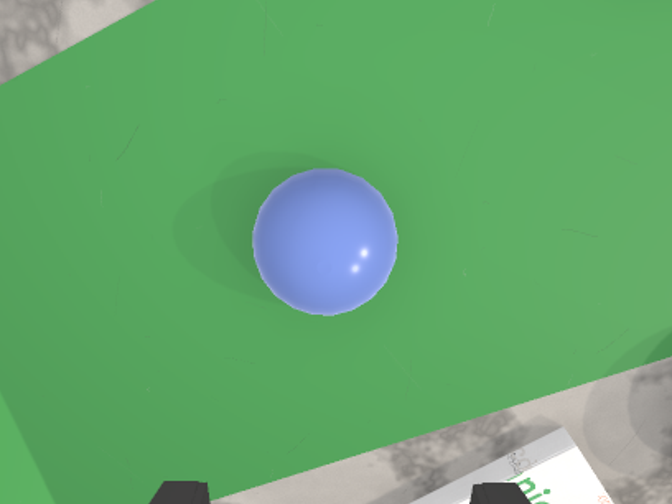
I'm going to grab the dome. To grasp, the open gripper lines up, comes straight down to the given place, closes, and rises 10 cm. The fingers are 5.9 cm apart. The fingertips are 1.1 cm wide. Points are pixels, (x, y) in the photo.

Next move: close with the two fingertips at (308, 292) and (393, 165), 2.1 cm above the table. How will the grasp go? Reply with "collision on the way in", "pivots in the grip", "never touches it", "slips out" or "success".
collision on the way in
